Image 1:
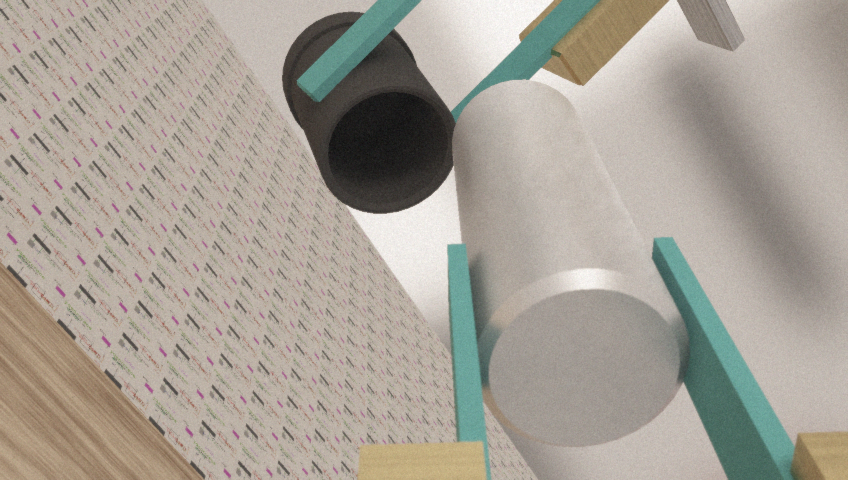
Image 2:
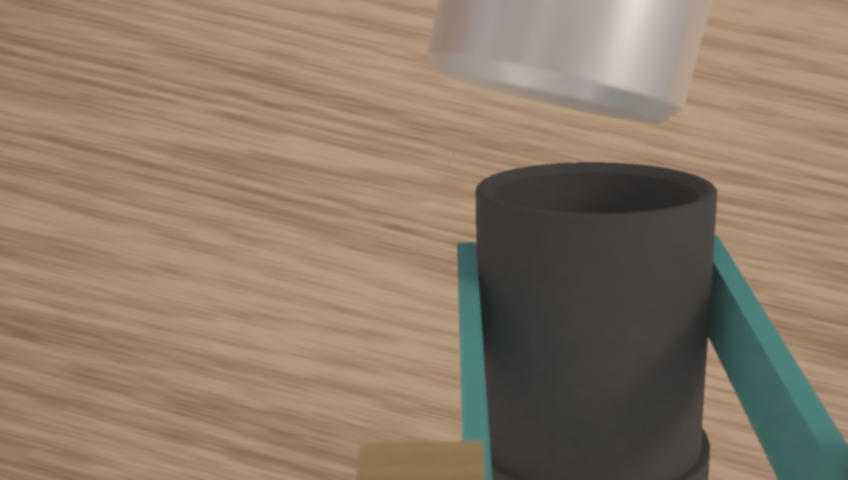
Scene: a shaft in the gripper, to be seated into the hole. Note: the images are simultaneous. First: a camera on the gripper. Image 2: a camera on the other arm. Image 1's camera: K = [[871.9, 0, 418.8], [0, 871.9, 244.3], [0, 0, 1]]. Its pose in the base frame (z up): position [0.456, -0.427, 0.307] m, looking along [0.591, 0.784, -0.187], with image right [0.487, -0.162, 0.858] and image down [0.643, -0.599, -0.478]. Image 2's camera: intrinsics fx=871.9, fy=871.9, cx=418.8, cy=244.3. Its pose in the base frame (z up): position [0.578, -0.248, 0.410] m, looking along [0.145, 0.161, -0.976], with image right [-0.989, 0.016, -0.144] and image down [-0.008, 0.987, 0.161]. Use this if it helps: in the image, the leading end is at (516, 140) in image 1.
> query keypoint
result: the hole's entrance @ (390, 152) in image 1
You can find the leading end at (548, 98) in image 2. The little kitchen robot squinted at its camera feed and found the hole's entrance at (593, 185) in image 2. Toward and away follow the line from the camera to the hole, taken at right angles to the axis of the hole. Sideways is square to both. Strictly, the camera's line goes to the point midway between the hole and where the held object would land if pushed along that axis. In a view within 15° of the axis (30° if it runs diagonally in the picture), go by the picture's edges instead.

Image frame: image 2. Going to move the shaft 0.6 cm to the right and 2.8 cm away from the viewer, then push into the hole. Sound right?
Not yet. Tilt the shaft's rear end 13° to the left and 11° toward the viewer, pivoting on its leading end. Then make that move, and slide it straight in.
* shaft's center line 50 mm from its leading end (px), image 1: (543, 231)
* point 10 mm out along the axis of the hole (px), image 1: (400, 170)
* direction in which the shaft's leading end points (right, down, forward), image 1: [0.00, -0.46, 0.89]
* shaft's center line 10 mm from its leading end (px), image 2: (568, 17)
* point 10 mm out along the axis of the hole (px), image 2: (595, 122)
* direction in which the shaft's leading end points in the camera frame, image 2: [-0.22, 0.96, 0.14]
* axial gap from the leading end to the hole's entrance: 1.7 cm
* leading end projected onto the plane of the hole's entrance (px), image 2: (547, 233)
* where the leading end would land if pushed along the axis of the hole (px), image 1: (492, 111)
